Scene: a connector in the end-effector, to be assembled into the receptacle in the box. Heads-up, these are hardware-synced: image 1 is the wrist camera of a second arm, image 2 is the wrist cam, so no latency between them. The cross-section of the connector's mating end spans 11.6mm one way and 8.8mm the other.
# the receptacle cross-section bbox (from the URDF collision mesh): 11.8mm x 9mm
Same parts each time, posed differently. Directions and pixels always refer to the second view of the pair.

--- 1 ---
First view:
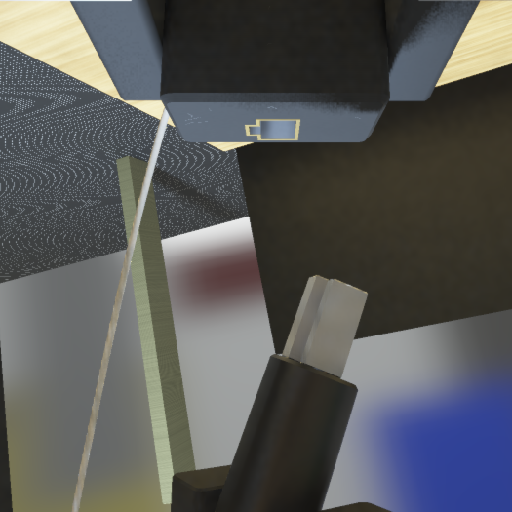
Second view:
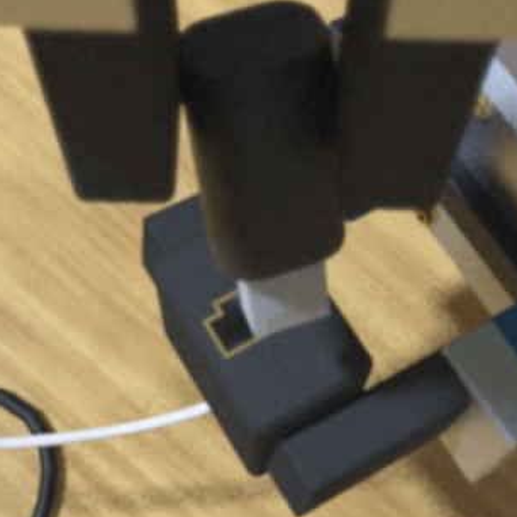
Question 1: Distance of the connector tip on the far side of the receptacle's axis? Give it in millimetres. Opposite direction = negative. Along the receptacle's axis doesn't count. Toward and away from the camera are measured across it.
-9.4

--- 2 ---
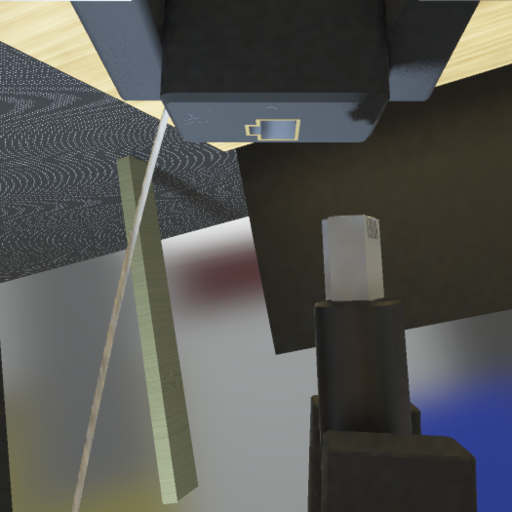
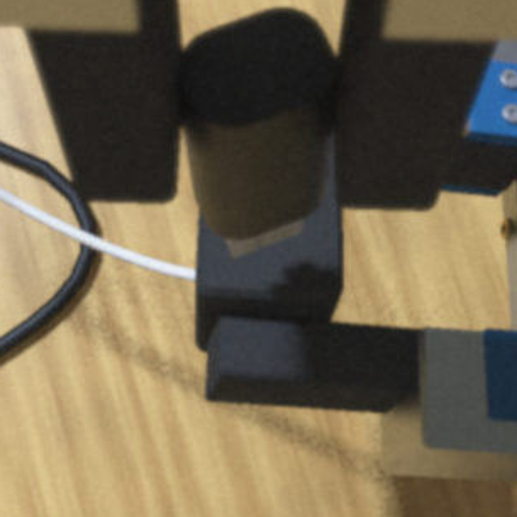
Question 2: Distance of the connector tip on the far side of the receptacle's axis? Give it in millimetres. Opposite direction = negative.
-14.0
